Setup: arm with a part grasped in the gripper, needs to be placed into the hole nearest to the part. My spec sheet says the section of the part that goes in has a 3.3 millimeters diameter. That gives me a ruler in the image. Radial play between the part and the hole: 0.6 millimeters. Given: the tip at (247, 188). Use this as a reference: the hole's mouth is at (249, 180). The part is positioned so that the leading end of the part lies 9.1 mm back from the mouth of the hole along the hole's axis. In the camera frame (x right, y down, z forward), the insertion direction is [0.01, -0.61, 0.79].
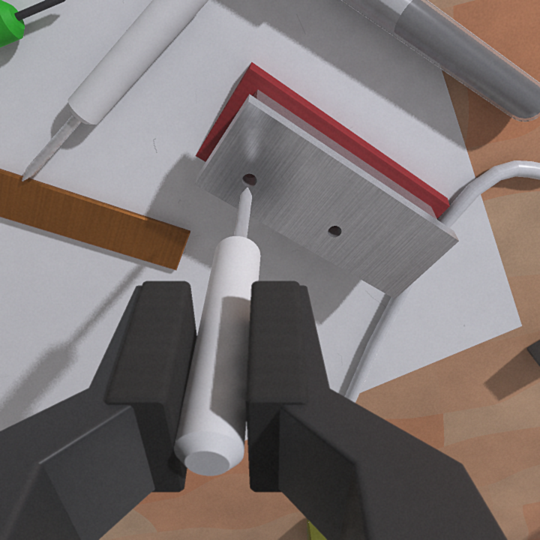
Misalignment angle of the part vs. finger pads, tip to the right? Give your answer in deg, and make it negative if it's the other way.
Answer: 2

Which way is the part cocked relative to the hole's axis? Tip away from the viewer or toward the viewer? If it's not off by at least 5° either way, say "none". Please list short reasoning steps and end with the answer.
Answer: If it were straight, the part would be seen about 29° from end-on
It's seen about 29° from end-on
Its tail end leans 29 - 29 = 0°
So: none

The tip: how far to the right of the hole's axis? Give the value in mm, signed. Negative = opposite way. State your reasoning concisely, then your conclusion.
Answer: Tip at (247, 188), hole at (249, 180)
Gap along the axis ≈ 9.1 mm
Pushed straight in, it lands at (248, 173)
Its miss has a component of 1.2 px to the left
Scale that way ≈ 3.26 px/mm
Offset = 1.2 / 3.26 = 0.4 mm
So: -0.4

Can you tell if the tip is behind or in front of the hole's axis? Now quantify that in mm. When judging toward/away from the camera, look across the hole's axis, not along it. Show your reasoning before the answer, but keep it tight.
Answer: Tip at (247, 188), hole at (249, 180)
Gap along the axis ≈ 9.1 mm
Pushed straight in, it lands at (248, 173)
Its miss has a component of 6.5 px toward the viewer
Scale that way ≈ 2.94 px/mm
Offset = 6.5 / 2.94 = 2.2 mm
So: in front, 2.2 mm

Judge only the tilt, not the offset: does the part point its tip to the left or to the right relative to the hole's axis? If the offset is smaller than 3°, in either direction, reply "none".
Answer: none

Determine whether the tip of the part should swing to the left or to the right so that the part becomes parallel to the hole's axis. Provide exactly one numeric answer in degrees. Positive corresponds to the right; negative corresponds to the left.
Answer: -1

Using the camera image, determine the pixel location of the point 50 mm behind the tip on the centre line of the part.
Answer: (230, 302)

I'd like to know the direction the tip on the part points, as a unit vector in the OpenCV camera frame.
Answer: [0.03, -0.61, 0.79]

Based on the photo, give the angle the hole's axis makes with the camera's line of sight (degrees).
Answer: 28°

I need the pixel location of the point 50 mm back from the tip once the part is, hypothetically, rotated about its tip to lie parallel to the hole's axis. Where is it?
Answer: (236, 301)

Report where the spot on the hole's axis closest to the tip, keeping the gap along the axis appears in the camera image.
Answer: (248, 194)
